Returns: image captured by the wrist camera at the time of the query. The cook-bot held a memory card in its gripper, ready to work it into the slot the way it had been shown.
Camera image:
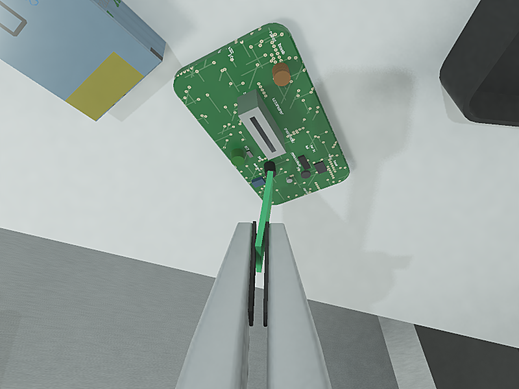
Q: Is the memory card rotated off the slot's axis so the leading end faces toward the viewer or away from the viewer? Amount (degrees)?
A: Toward, 5 degrees
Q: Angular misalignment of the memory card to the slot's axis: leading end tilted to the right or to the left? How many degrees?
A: Right, 13 degrees
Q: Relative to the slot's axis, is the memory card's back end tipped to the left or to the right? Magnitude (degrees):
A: Left, 13 degrees
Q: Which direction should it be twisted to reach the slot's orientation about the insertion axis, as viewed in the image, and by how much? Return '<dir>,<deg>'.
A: counterclockwise,26
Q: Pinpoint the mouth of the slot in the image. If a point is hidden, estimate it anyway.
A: (263, 135)
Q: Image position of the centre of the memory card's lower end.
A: (270, 188)
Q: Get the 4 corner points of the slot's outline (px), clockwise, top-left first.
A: (249, 118), (254, 116), (276, 150), (271, 152)
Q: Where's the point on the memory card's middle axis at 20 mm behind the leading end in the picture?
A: (263, 231)
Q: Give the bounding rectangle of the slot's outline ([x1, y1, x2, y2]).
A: [249, 116, 276, 152]
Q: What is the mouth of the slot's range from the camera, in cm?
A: 17.0 cm
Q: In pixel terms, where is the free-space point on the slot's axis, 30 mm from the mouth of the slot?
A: (269, 182)
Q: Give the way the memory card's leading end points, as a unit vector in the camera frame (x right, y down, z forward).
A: [0.14, -0.82, 0.55]
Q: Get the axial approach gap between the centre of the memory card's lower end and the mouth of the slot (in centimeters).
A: 3.31 cm
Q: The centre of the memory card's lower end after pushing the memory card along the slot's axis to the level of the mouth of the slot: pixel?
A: (263, 135)
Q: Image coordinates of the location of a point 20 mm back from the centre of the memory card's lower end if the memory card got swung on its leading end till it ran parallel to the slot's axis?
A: (275, 228)
